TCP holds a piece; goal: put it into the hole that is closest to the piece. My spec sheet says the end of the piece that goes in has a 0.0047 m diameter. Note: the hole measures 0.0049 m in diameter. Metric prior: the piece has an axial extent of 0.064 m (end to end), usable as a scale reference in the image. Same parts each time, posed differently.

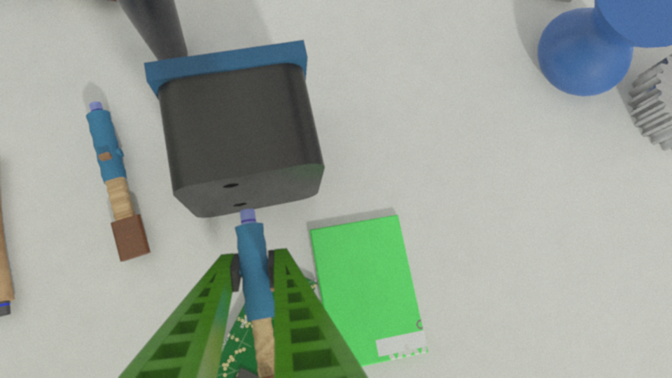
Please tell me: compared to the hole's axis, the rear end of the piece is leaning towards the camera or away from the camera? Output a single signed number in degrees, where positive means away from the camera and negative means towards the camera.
-0.9

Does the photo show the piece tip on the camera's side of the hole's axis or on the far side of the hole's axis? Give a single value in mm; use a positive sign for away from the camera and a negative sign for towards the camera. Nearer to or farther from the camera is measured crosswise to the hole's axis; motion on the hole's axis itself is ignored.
3

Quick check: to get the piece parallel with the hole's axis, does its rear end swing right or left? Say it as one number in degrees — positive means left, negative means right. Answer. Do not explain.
-2.7
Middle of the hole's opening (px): [230, 185]

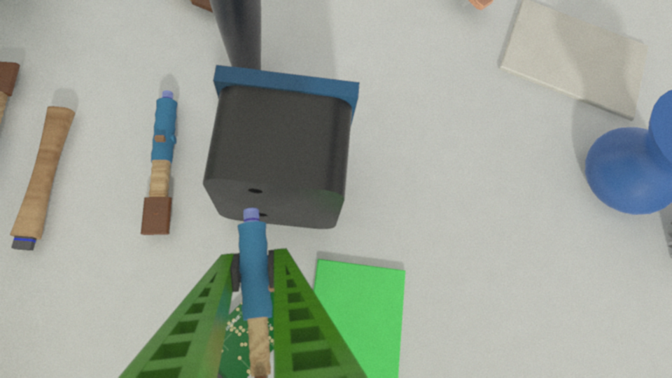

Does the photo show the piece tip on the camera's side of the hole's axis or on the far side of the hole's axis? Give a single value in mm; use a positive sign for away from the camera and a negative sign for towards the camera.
-5

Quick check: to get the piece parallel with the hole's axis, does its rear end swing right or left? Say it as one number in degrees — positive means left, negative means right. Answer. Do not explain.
11.6
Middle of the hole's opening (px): [255, 190]

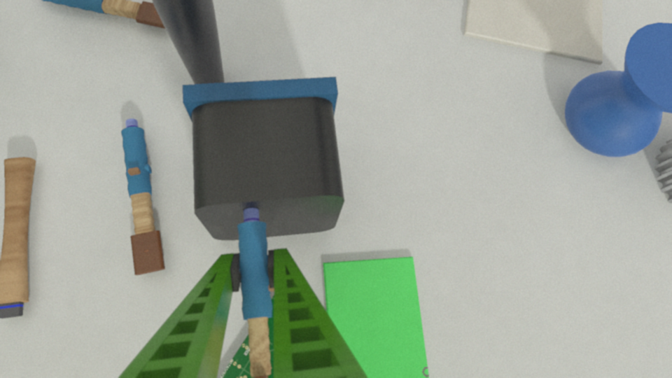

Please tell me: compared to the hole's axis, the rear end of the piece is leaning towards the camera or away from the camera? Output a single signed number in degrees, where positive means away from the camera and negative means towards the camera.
0.0

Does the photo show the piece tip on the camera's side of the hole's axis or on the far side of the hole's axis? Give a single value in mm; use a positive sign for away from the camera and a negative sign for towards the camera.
0

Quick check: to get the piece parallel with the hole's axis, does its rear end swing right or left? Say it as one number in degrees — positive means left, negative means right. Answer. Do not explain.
0.0
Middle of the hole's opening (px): [250, 209]

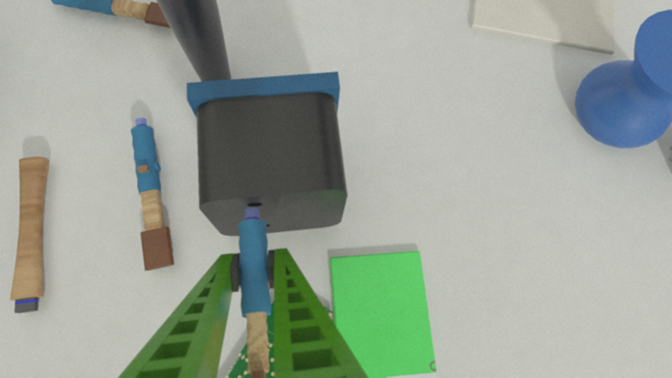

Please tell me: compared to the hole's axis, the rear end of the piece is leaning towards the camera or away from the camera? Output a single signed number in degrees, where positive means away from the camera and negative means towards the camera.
-8.0

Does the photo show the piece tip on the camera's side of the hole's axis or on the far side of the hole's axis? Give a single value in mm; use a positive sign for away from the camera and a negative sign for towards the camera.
1

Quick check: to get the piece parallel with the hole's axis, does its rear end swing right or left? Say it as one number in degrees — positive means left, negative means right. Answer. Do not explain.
-1.0
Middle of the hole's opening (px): [254, 204]

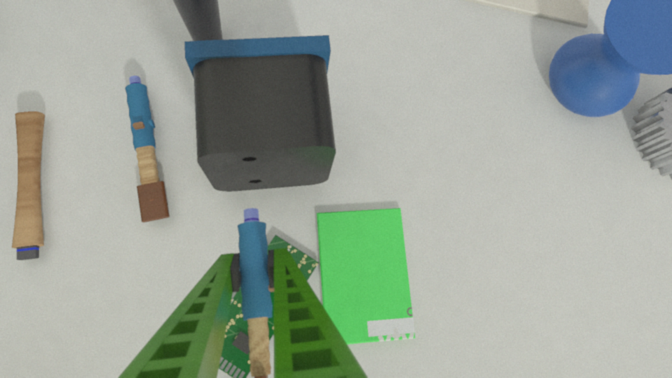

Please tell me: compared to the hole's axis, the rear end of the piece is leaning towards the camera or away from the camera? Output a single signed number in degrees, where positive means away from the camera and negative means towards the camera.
-3.8

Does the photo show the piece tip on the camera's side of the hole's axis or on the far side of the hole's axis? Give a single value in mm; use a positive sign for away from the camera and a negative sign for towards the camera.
-8

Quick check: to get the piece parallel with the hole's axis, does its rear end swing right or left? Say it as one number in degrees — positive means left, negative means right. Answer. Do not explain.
-0.3
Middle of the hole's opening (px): [249, 159]
